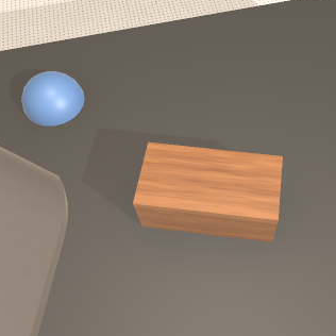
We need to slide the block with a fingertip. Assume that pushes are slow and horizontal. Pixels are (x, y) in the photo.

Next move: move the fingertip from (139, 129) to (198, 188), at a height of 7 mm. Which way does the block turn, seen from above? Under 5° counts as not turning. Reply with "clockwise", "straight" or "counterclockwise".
counterclockwise
